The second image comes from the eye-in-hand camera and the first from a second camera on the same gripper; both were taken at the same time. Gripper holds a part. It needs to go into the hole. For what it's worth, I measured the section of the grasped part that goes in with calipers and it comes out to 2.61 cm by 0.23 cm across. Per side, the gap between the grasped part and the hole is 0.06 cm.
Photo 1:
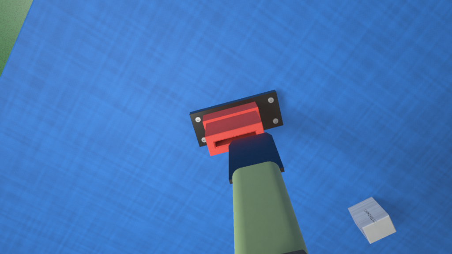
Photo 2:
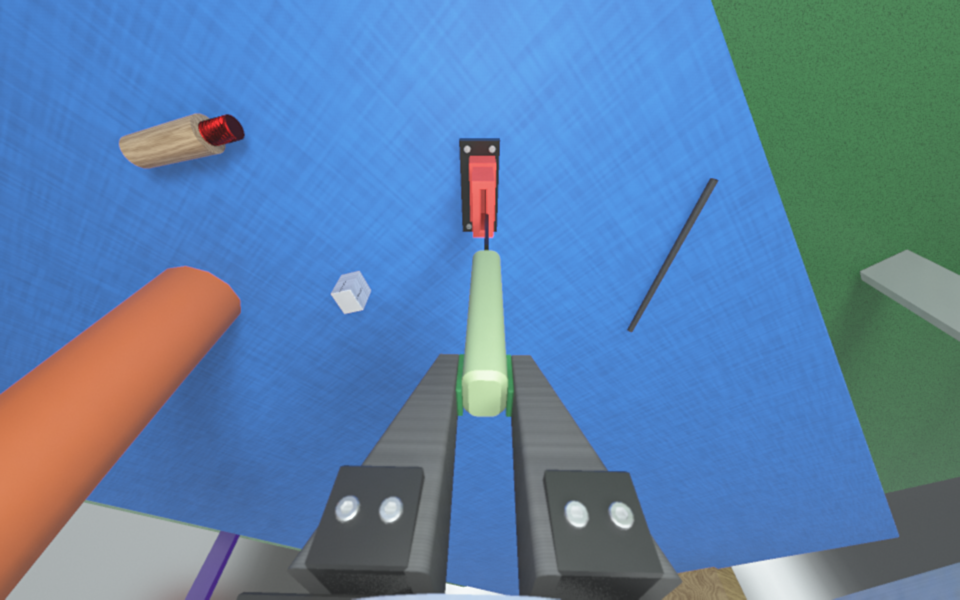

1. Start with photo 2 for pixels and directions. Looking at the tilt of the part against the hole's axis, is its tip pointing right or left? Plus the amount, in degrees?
2 degrees right

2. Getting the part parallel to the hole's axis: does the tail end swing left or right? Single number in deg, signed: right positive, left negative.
2

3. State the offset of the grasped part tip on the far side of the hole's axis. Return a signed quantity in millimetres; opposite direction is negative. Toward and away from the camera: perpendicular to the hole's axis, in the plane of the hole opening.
8.8

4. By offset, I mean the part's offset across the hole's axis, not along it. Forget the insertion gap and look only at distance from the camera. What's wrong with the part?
Too far from the camera.

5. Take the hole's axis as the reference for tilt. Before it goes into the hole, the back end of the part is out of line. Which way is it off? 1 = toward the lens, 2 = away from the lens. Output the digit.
1

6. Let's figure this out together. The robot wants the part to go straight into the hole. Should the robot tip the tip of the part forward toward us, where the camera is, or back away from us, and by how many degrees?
Forward toward us, 3 degrees.

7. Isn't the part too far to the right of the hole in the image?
Yes

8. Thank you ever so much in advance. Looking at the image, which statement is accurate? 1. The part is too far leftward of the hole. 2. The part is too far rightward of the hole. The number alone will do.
2
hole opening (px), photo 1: (235, 139)
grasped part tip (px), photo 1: (249, 137)
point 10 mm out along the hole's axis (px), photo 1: (237, 145)
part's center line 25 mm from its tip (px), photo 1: (252, 154)
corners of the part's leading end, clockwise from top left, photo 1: (232, 140), (266, 132), (266, 133), (233, 142)
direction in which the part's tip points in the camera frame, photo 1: [0.00, -0.34, 0.94]
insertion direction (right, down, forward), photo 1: [-0.04, -0.30, 0.95]
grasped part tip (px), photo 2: (486, 229)
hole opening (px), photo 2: (483, 211)
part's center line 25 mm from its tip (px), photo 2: (486, 247)
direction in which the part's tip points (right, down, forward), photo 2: [0.02, -0.59, 0.81]
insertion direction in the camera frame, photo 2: [-0.01, -0.63, 0.78]
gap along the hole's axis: 7.7 mm
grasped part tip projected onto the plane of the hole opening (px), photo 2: (486, 224)
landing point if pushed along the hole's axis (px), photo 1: (248, 133)
